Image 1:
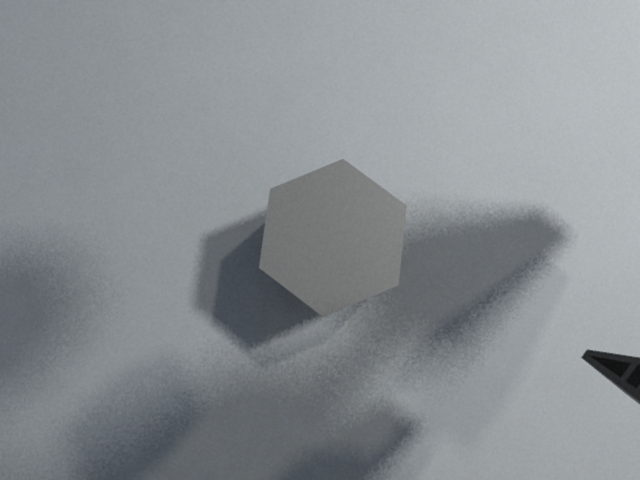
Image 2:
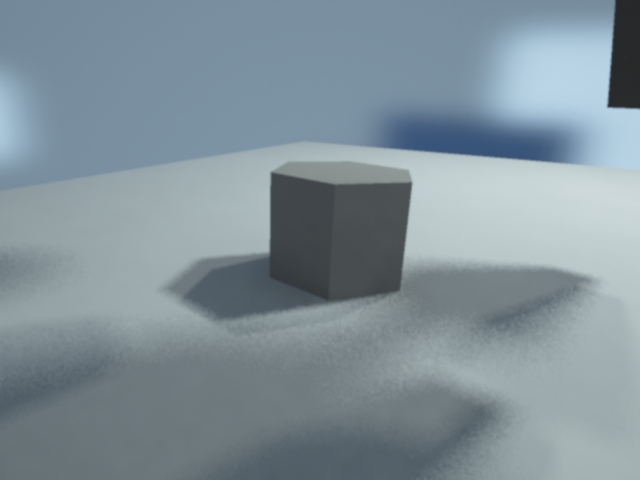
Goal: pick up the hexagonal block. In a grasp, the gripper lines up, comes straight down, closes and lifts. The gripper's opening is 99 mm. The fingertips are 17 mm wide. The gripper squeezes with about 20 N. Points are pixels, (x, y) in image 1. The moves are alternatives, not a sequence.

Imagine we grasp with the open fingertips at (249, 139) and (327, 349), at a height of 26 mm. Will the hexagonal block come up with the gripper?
Yes

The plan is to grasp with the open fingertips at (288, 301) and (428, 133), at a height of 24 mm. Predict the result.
It's held firmly, and lifts cleanly.

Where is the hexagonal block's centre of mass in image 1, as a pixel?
(332, 241)

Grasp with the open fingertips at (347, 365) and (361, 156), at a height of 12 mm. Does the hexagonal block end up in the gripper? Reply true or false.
true

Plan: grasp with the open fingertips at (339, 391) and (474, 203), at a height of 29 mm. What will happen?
A finger catches its edge, and pushes it aside.

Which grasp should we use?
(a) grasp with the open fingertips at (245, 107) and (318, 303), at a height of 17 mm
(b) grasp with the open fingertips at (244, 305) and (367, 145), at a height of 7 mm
(b)

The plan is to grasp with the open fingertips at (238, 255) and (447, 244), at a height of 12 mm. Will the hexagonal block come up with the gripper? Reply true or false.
true

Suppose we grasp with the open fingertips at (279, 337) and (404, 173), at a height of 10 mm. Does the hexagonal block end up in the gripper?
Yes.
